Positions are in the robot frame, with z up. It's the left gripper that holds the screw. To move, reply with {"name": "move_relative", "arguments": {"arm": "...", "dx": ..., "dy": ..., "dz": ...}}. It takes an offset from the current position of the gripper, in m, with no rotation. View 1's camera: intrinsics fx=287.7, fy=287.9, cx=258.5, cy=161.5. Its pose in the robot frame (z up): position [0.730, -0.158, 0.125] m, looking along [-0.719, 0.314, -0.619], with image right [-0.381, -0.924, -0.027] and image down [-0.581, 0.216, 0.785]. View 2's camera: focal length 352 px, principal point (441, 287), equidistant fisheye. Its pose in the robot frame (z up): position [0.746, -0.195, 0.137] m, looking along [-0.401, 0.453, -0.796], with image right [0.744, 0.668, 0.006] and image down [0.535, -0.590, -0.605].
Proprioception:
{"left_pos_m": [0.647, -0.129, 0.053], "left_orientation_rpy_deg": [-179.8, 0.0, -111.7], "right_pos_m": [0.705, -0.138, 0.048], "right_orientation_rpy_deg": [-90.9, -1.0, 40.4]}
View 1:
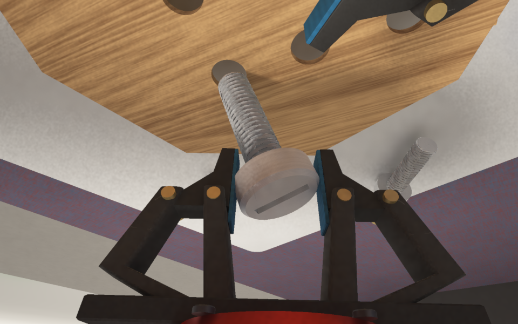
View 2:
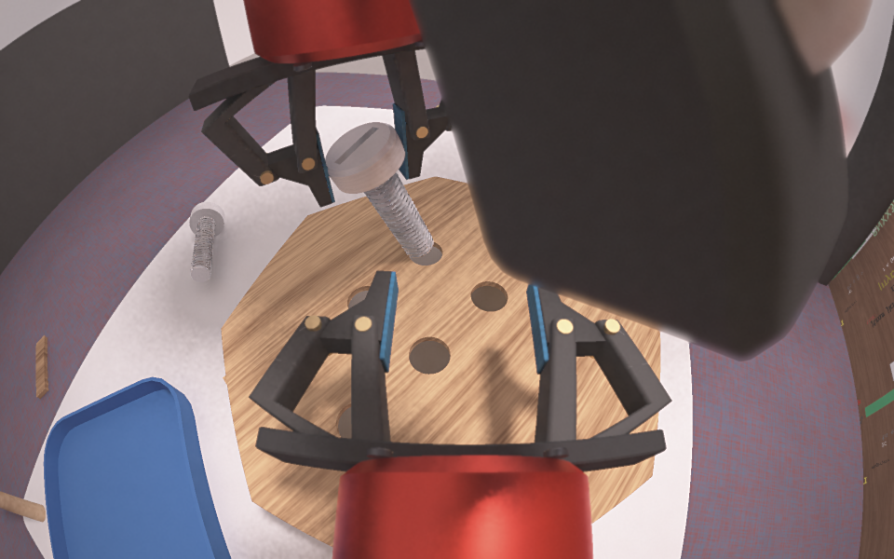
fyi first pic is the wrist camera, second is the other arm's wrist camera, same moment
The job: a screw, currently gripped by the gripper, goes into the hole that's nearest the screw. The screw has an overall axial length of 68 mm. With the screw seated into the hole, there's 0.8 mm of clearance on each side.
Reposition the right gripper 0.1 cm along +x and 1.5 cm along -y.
{"name": "move_relative", "arguments": {"arm": "right", "dx": 0.001, "dy": -0.015, "dz": 0.000}}
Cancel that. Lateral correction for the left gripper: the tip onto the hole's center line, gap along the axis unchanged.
{"name": "move_relative", "arguments": {"arm": "left", "dx": 0.004, "dy": 0.001, "dz": 0.000}}
